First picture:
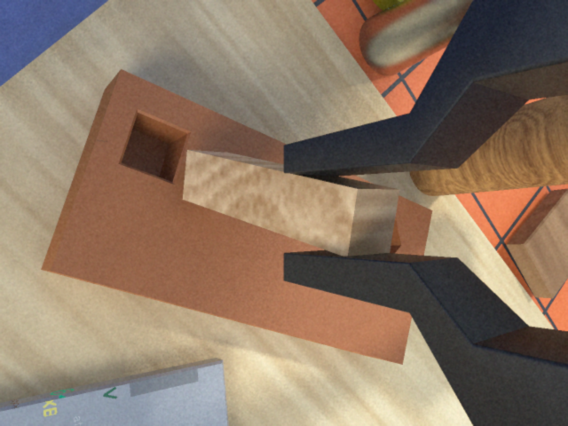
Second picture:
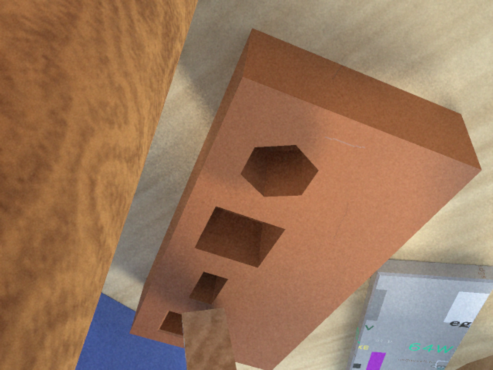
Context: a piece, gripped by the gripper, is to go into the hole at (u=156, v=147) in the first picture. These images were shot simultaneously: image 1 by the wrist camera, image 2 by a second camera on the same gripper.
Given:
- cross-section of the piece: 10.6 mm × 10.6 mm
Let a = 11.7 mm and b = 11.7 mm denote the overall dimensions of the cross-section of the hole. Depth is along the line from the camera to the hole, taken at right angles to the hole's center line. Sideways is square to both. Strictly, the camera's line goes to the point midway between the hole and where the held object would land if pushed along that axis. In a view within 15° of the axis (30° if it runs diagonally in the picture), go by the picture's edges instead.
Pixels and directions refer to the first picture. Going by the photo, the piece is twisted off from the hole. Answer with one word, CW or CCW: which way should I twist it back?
CW
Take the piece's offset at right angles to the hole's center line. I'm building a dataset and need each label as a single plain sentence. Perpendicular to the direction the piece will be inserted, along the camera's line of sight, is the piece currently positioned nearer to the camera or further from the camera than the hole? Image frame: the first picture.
It is positioned further from the camera.
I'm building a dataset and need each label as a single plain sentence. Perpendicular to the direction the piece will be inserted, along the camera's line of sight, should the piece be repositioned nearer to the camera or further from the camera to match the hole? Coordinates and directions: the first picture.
It should be repositioned nearer to the camera.
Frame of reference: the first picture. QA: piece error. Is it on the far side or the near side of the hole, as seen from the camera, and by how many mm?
Far side, 5.9 mm
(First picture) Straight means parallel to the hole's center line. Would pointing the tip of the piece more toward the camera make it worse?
Yes
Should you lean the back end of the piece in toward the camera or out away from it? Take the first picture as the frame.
toward
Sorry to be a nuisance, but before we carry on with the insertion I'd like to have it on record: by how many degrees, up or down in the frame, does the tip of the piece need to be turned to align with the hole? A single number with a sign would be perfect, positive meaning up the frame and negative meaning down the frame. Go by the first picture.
-20°
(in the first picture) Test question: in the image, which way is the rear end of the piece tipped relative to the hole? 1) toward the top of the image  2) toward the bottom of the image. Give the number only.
2
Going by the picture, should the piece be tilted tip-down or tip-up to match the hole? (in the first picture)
tip-down
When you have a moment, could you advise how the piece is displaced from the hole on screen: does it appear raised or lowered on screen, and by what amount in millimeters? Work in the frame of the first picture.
Lowered, 9.9 mm
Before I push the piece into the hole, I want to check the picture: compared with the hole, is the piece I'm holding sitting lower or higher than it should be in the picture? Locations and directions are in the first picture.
lower
